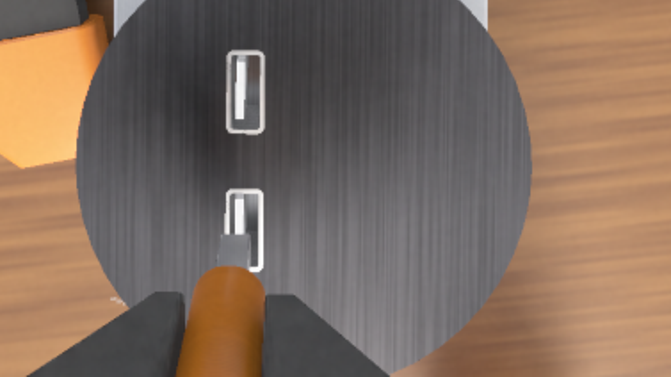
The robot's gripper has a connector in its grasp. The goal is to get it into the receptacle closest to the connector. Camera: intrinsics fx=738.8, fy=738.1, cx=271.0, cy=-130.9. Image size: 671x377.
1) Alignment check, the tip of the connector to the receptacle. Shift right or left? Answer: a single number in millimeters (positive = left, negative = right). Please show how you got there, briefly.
Tip at (235, 271), receptacle at (244, 230)
Gap along the axis ≈ 8.2 mm
Pushed straight in, it lands at (238, 243)
Its miss has a component of 4.1 px left
Scale that way ≈ 6.05 px/mm
Offset = 4.1 / 6.05 = 0.7 mm
So: -0.7
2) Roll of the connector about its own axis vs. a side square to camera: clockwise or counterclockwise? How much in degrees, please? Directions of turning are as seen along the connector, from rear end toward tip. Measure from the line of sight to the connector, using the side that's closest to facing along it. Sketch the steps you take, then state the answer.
Across its tip, its midline runs from (220, 271) to (249, 271)
Square to the camera, that would run from (220, 269) to (249, 273)
So it's rolled about 6° counterclockwise
So: 6 degrees counterclockwise
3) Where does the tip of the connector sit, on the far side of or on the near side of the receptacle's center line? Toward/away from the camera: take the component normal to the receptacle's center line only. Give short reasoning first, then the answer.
Tip at (235, 271), receptacle at (244, 230)
Gap along the axis ≈ 8.2 mm
Pushed straight in, it lands at (238, 243)
Its miss has a component of 13.9 px to the far side
Scale that way ≈ 5.99 px/mm
Offset = 13.9 / 5.99 = 2.3 mm
So: far side
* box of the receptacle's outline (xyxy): [229, 193, 259, 267]
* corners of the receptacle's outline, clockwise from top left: (229, 193), (259, 193), (258, 267), (229, 267)
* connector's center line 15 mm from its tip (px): (227, 334)
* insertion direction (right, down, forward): [0.02, -0.02, 1.00]
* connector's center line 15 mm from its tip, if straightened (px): (227, 334)
